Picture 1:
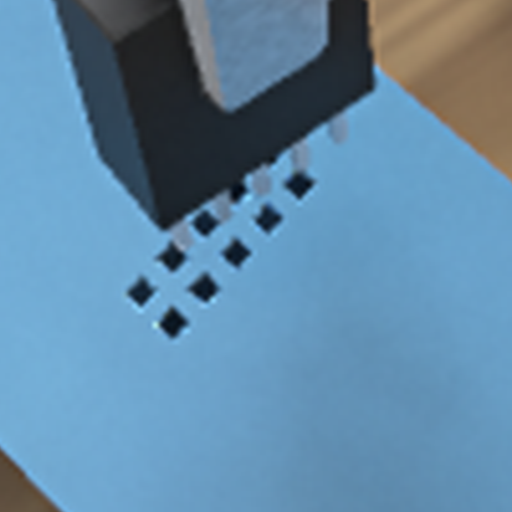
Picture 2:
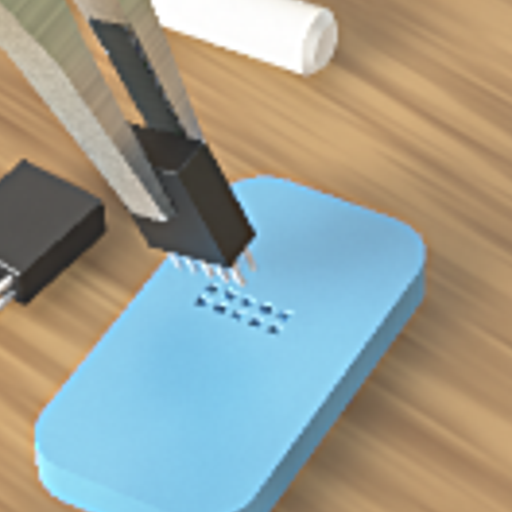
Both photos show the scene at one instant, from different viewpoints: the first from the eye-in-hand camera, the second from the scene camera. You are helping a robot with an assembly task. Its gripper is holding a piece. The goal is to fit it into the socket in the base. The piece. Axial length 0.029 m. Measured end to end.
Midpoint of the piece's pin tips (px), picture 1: (248, 173)
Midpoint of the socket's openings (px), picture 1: (220, 238)
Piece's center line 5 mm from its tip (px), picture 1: (240, 136)
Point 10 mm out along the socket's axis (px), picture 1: (186, 209)
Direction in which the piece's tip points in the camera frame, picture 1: [0.08, 0.63, 0.77]
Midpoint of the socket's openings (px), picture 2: (243, 308)
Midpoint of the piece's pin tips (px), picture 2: (217, 268)
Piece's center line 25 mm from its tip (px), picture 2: (160, 165)
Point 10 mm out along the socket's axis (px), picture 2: (240, 266)
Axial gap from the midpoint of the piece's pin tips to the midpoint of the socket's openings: 7 mm
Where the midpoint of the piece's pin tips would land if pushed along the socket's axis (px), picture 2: (219, 296)
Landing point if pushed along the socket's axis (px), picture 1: (268, 195)
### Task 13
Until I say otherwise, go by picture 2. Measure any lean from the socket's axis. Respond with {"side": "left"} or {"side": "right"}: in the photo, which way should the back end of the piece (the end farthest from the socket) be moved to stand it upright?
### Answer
{"side": "right"}
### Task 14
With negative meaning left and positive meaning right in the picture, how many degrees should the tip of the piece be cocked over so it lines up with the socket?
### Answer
-19°
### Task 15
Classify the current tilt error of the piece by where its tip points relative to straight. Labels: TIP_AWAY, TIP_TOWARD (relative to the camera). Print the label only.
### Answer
TIP_TOWARD
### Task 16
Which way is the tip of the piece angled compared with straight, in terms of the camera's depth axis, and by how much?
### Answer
Toward the camera, 3°
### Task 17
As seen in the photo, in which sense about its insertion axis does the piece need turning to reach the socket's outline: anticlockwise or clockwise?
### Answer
anticlockwise
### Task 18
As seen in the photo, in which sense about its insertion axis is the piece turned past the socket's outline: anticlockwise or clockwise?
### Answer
clockwise
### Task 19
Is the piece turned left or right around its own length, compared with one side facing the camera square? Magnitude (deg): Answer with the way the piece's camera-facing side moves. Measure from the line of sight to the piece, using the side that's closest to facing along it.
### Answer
Right, 33 degrees
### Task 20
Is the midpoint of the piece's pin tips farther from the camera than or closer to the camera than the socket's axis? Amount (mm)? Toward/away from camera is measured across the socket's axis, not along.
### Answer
Farther, 3 mm
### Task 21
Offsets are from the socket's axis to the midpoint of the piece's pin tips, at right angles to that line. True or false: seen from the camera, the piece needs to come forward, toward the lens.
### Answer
True
